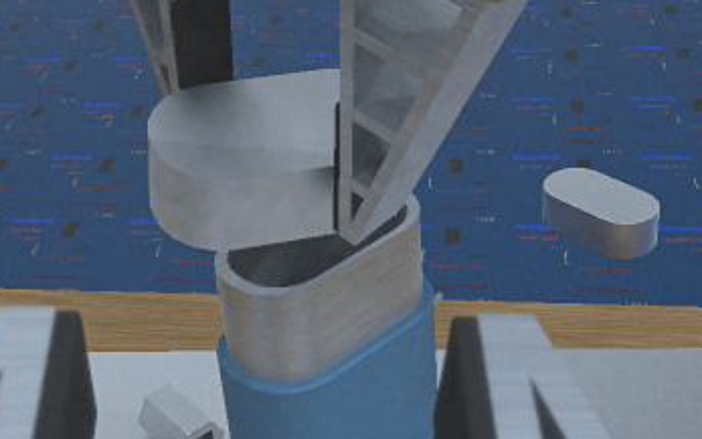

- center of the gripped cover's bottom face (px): [278, 190]
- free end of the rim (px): [318, 232]
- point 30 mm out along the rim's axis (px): [307, 110]
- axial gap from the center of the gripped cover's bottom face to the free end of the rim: 15.9 mm
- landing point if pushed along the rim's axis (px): [286, 253]
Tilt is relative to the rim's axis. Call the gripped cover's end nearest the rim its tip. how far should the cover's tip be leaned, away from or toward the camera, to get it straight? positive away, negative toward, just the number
-10°
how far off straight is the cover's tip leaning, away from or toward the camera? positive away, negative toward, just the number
+10°
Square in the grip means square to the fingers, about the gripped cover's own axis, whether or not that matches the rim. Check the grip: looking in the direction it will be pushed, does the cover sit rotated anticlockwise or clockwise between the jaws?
It sits rotated clockwise between the jaws.
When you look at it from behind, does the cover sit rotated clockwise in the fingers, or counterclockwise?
clockwise
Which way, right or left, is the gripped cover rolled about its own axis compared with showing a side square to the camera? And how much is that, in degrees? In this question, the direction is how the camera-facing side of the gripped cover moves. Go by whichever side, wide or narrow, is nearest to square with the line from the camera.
right, 20 deg
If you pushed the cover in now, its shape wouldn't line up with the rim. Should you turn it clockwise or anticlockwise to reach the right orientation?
Turn it anticlockwise.
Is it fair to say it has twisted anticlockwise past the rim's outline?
No
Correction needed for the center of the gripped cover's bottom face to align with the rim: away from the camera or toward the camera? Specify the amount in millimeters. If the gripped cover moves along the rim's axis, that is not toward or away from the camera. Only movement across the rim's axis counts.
away, 6.8 mm
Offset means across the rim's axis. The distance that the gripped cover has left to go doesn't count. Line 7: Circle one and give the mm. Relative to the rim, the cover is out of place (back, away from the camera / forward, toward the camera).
Forward, toward the camera, 6.8 mm
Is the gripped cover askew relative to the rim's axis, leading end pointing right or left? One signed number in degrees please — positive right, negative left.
-9
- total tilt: 13 deg
